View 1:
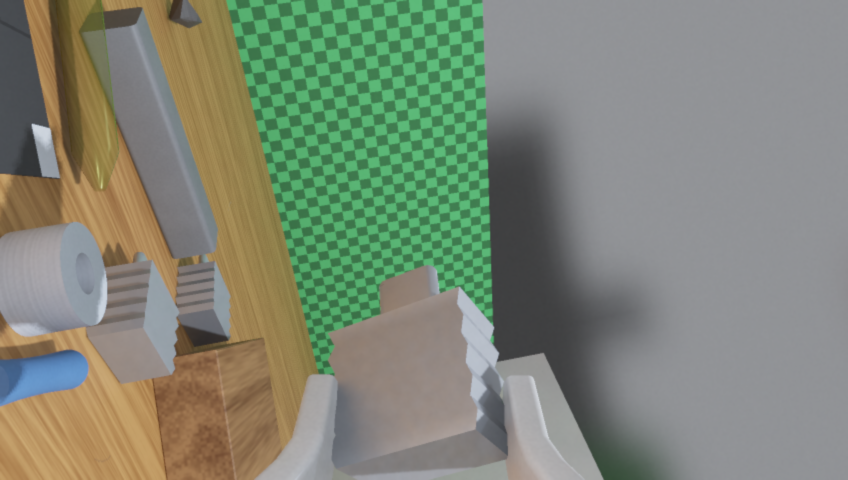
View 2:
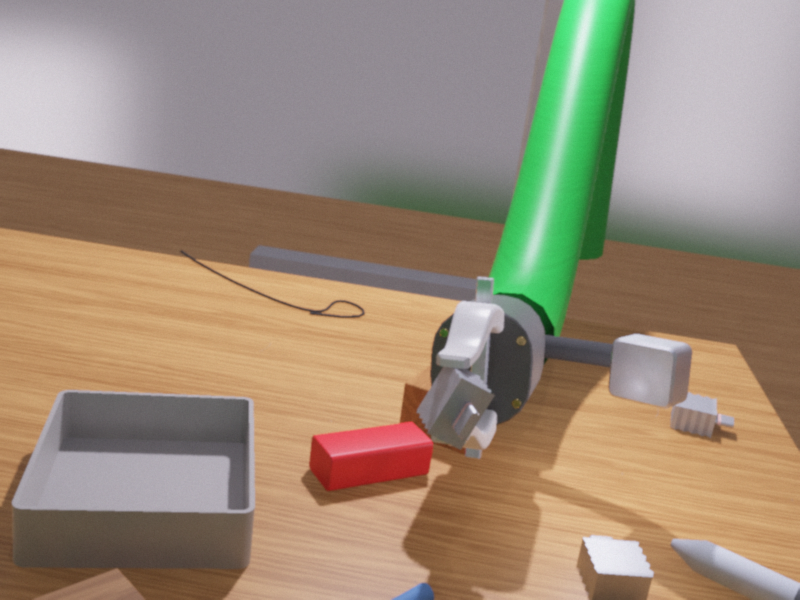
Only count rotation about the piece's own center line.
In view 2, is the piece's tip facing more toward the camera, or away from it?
Toward

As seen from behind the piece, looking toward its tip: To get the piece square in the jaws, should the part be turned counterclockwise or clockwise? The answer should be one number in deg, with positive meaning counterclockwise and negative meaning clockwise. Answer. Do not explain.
-26.9

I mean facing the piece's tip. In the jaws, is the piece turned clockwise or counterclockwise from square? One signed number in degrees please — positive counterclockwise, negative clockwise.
-26.9

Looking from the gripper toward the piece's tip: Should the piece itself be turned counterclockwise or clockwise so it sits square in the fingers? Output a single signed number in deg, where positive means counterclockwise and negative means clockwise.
-26.9
